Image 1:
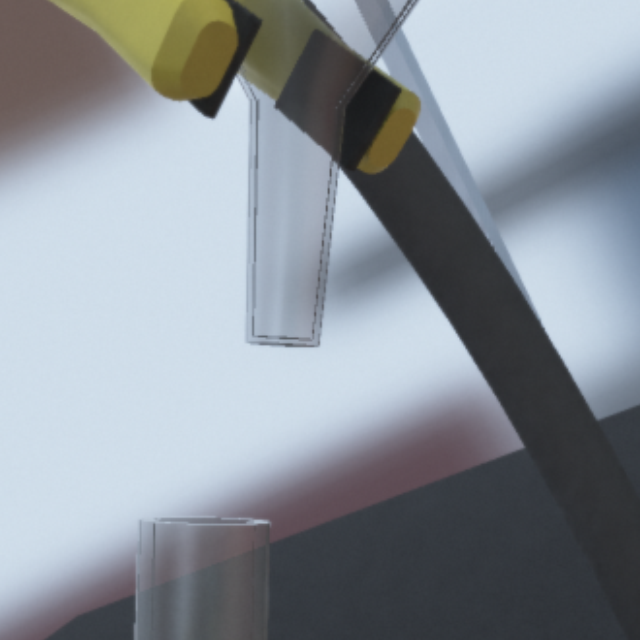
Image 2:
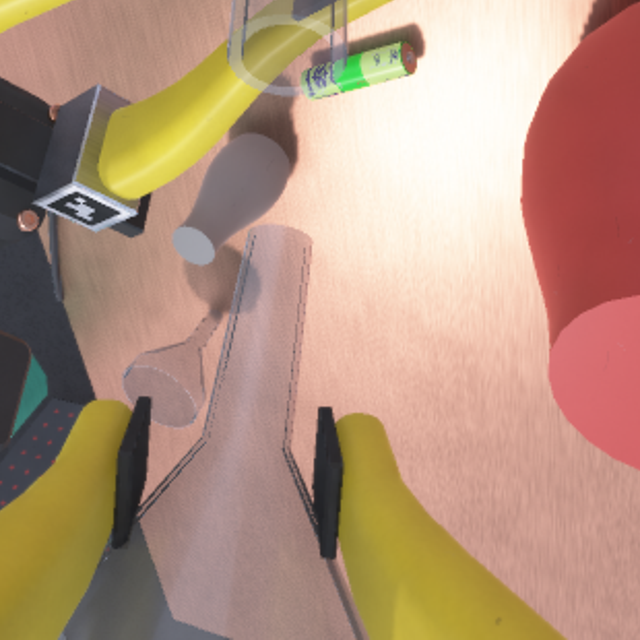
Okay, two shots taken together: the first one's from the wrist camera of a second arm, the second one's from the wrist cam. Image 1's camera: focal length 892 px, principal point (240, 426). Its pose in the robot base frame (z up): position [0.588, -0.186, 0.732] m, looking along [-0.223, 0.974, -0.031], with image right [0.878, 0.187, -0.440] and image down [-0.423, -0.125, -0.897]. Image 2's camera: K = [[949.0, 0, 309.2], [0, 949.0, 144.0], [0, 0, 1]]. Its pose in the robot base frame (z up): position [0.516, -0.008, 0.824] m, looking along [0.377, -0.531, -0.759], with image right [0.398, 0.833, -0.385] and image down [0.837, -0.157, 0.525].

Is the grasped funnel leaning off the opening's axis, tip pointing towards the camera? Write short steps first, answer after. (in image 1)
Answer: Tip at (282, 344)
30 mm back along its center line: (299, 79)
If it were straight, that would be at (287, 95)
The difference has a component of 21.0 px towards the camera
At about 3.71 px/mm, that's 21.0 / 3.71 = 5.7 mm
Its tail end leans asin(5.7 / 30) = 11° that way, so its tip points away from the camera
=> no
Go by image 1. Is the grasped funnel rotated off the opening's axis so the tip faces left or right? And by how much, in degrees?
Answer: left, 2°
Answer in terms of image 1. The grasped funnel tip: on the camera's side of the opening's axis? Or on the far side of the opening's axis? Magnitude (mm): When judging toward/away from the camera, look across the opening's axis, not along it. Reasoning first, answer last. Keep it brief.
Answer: Image 1: tip at (282, 344), opening at (204, 520)
Image 2: tip at (280, 237), opening at (287, 57)
Let g be the gap along the axis, d the offset away from image 1's camera, and s the offset to the right in image 1
s ≈ 9.0 mm
In image 1 it looks 20.8 mm out along the axis: 1.0 g + 0.06 d = 20.8
In image 2 it looks 0.3 mm across the axis (right is positive): 0.7 d + 0.71 s = 0.3
Solving: g = 21.3 mm, d = -8.7 mm
=> camera's side, 8.7 mm
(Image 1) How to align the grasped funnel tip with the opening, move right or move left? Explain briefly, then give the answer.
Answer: Tip at (282, 344), opening at (204, 520)
Gap along the axis ≈ 21.4 mm
Pushed straight in, it lands at (278, 526)
Its miss has a component of 74.2 px right
Scale that way ≈ 8.21 px/mm
Offset = 74.2 / 8.21 = 9.0 mm
=> left
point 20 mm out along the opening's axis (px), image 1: (208, 363)
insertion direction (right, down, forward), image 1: [-0.02, 1.00, -0.05]
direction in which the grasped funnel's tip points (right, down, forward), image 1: [-0.06, 0.99, 0.14]
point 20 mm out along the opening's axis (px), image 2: (281, 175)
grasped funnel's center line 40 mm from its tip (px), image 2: (227, 556)
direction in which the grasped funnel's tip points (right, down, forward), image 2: [0.14, -0.87, 0.47]
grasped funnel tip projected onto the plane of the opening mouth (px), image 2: (286, 114)
